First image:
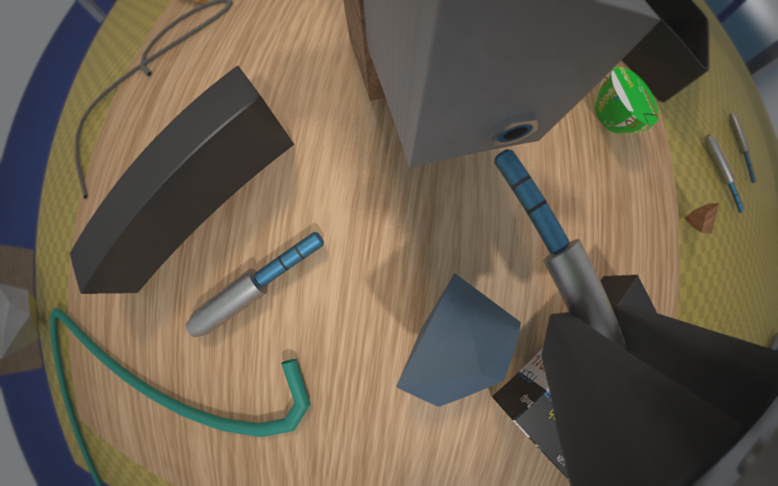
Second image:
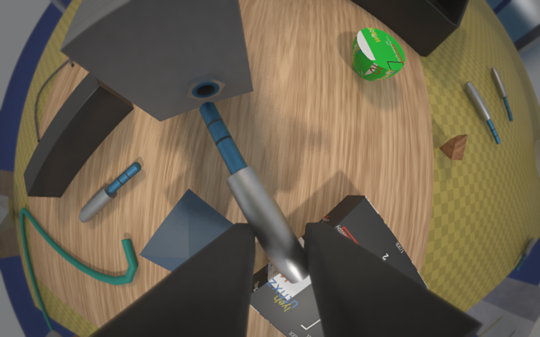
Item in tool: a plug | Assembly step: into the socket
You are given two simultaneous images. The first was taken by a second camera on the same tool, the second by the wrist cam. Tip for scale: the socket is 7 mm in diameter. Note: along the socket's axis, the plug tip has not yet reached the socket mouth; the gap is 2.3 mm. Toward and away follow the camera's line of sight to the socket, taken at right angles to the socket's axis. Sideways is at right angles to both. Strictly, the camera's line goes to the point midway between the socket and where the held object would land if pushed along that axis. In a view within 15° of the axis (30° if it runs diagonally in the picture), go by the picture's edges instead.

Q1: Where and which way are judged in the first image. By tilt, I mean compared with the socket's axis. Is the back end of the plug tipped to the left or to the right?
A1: right

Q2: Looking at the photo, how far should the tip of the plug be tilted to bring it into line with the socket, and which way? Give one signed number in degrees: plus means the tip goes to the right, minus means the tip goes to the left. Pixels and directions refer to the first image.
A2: 14°

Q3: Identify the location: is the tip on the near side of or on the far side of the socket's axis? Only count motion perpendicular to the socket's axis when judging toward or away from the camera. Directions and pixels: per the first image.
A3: far side

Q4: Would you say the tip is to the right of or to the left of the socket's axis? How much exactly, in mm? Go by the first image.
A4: 5.6 mm left

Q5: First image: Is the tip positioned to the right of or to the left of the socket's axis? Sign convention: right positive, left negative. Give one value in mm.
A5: -5.6
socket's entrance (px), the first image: x=515, y=133
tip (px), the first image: x=501, y=153
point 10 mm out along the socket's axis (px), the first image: x=530, y=169
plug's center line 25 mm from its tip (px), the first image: x=552, y=233
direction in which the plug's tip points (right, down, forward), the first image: [-0.49, -0.86, 0.16]
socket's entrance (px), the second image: x=205, y=90
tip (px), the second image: x=205, y=105
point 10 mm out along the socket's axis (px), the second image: x=210, y=114
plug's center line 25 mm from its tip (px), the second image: x=234, y=161
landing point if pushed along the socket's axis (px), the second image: x=205, y=100
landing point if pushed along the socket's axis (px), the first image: x=498, y=146
